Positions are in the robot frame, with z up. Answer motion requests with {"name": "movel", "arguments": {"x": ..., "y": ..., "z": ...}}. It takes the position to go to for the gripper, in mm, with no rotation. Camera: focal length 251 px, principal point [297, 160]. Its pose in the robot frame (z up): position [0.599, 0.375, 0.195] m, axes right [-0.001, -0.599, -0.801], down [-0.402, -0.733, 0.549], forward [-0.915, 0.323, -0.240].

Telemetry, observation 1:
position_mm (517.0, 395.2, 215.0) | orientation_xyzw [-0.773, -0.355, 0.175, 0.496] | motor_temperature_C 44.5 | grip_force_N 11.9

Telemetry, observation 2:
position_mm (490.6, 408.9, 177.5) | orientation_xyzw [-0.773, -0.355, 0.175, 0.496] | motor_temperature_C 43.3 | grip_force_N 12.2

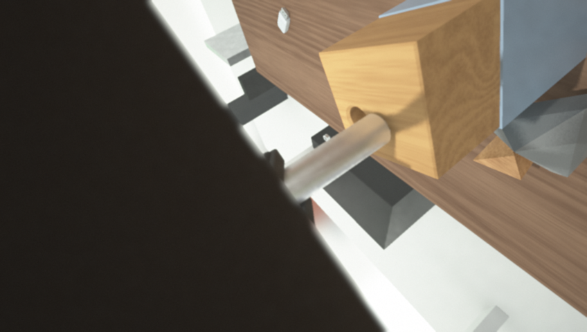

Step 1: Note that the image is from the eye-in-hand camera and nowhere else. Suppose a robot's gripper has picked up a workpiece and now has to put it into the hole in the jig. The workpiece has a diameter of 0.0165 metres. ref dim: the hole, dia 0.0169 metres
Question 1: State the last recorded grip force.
12.2 N
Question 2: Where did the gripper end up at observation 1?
(517.0, 395.2, 215.0)
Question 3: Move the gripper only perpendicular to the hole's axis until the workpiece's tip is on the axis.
{"name": "movel", "arguments": {"x": 478.5, "y": 421.7, "z": 177.5}}
